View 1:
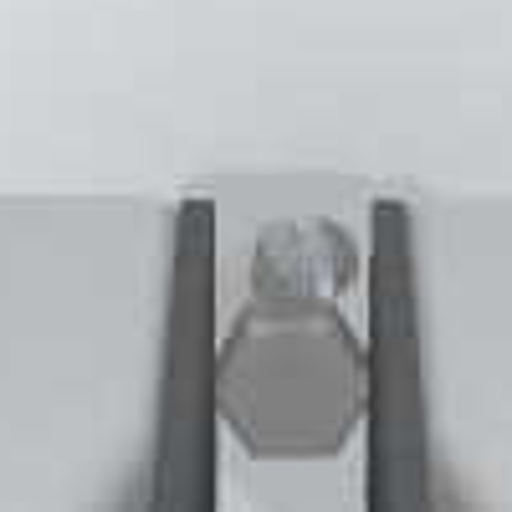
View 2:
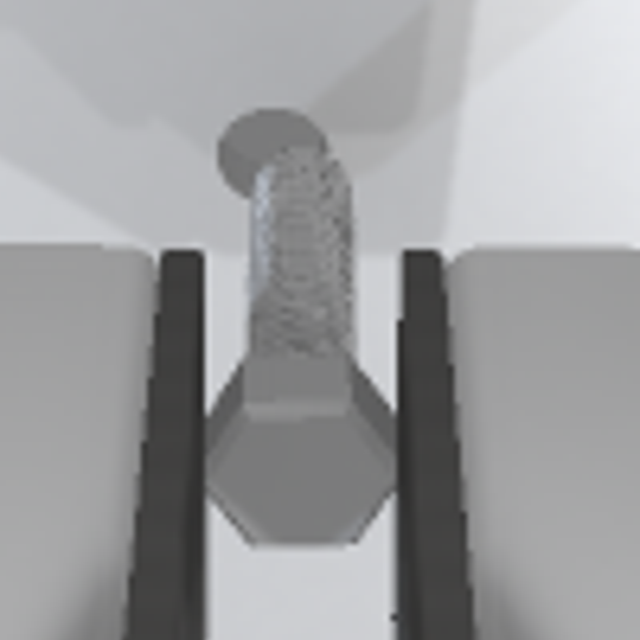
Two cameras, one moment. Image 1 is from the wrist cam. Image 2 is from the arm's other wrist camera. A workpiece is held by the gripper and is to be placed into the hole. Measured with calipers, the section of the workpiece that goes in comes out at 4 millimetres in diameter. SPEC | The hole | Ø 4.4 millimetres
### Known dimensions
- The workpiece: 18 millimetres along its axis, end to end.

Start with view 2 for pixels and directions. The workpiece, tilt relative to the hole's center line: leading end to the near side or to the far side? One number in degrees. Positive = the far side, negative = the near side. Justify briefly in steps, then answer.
Leading end at (302, 189)
10 mm back along its center line: (301, 341)
If it were straight, that would be at (301, 341)
The difference has a component of 0.0 px to the near side
At about 22.75 px/mm, that's 0.0 / 22.75 = 0.0 mm
Its back end leans asin(0.0 / 10) = 0° that way
Final answer: 0
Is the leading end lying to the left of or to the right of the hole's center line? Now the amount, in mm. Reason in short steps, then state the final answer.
Leading end at (302, 189), hole at (273, 156)
Gap along the axis ≈ 1.2 mm
Pushed straight in, it lands at (302, 172)
Its miss has a component of 28.8 px right
Scale that way ≈ 25.87 px/mm
Offset = 28.8 / 25.87 = 1.1 mm
Final answer: Right, 1.1 mm
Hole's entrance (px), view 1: (315, 259)
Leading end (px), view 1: (292, 254)
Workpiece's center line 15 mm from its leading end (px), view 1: (292, 366)
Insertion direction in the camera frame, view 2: [0.02, -0.57, 0.82]
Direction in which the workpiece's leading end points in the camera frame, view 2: [0.02, -0.57, 0.82]
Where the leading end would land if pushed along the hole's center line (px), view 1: (293, 246)
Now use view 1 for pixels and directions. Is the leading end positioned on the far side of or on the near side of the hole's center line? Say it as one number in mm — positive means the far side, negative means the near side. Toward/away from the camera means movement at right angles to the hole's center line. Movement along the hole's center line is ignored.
-0.7
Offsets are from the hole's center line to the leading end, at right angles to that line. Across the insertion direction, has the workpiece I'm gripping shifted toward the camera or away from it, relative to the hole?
It has shifted toward the camera.
